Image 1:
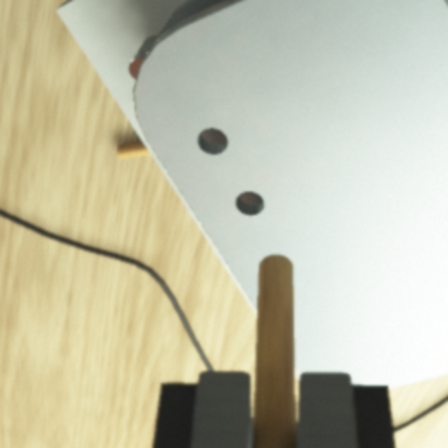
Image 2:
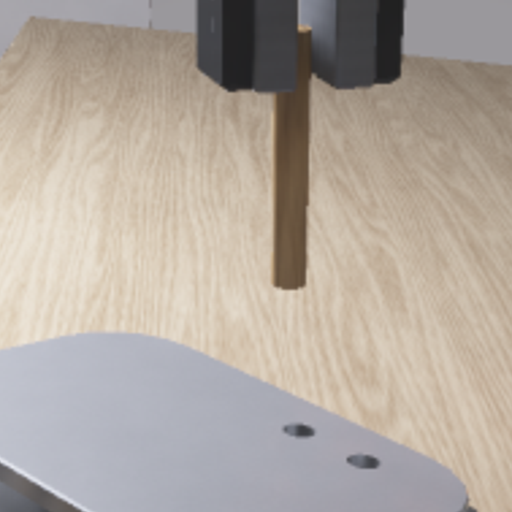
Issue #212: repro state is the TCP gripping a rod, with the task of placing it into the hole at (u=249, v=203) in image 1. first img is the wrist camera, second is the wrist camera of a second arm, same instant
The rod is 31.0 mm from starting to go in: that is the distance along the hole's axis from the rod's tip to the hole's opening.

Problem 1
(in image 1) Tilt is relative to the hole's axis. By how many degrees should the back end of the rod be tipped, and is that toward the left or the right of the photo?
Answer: 5°, toward the left.
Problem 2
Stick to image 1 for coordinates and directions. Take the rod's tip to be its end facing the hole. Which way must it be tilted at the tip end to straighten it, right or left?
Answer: right
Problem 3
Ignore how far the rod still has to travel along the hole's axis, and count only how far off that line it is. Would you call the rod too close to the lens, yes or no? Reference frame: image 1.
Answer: Yes
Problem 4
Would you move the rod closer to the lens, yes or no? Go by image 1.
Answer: No
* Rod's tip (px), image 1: (276, 268)
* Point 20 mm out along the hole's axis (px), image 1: (236, 263)
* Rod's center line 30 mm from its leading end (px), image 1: (274, 403)
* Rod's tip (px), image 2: (288, 283)
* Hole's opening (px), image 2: (299, 430)
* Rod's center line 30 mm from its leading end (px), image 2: (291, 103)
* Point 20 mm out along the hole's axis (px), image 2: (310, 327)
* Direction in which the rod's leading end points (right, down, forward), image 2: [-0.03, 0.89, 0.45]
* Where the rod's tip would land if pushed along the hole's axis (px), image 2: (271, 452)
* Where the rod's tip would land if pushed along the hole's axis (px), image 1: (291, 170)
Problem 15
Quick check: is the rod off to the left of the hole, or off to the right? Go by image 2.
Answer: It's off to the left.
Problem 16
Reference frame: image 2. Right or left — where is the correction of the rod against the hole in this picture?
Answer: Right
